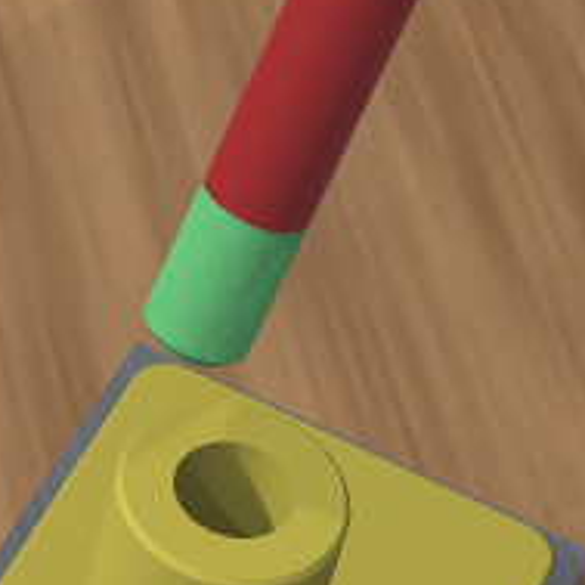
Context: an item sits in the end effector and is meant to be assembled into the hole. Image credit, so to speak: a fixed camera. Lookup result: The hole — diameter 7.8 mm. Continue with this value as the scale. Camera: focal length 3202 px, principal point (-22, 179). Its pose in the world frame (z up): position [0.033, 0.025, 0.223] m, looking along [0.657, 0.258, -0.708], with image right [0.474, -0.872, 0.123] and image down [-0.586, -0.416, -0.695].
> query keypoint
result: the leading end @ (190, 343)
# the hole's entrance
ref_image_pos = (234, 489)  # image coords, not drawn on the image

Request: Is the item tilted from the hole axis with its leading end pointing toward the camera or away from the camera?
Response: toward
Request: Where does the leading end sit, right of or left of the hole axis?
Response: left
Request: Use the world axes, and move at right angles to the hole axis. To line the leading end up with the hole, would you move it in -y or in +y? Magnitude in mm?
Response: 6.5 mm -y
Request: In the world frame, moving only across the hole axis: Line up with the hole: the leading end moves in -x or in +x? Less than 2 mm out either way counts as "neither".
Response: -x
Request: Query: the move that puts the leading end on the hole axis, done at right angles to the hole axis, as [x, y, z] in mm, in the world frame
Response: [-5.0, -6.5, 0.0]
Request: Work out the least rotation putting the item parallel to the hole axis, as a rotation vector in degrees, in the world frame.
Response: [-4, -21, 0]
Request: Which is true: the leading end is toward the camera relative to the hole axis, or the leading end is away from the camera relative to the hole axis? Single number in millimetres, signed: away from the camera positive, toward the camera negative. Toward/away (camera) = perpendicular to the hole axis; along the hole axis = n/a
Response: +6.5
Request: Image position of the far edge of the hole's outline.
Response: (246, 444)
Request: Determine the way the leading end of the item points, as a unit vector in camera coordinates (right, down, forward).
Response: [-0.35, 0.83, 0.44]
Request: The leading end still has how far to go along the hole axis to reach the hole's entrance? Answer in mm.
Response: 5.1 mm
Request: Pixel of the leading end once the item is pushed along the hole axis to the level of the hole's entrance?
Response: (177, 394)
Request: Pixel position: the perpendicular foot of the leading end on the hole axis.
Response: (249, 438)
